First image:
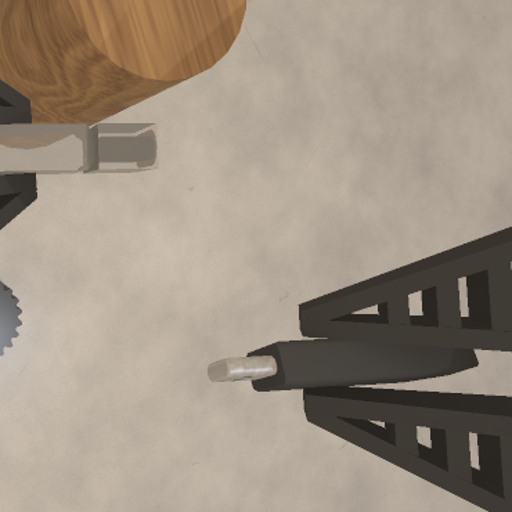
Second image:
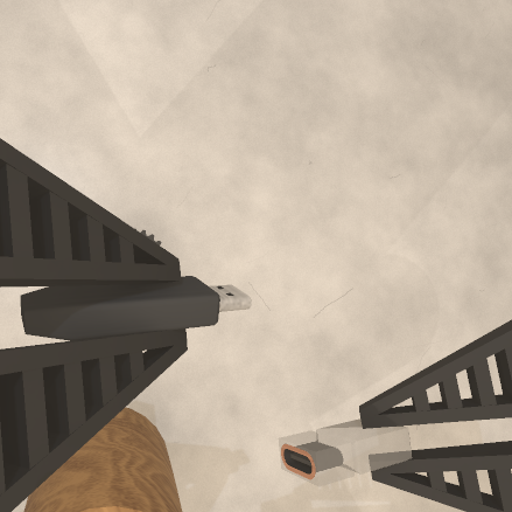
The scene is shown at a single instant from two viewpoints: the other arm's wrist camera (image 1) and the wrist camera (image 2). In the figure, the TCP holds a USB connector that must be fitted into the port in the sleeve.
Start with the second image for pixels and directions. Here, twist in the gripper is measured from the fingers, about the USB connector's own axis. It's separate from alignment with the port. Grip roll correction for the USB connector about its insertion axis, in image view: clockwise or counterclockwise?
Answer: counterclockwise
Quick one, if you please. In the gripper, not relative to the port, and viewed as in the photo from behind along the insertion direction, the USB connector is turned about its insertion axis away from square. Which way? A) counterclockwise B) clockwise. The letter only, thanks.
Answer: B
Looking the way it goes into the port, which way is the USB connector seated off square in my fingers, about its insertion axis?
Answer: Clockwise
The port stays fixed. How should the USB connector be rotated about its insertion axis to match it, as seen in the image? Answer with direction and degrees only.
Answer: counterclockwise 24 degrees
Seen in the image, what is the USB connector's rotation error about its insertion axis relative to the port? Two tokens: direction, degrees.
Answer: clockwise 24
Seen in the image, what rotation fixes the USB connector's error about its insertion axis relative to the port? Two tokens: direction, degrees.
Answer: anticlockwise 24
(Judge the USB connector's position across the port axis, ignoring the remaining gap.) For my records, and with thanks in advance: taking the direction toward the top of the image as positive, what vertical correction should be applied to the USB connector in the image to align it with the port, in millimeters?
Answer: -30.7 mm
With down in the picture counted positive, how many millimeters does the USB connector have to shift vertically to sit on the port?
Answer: 30.7 mm
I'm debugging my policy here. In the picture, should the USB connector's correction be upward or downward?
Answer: Downward
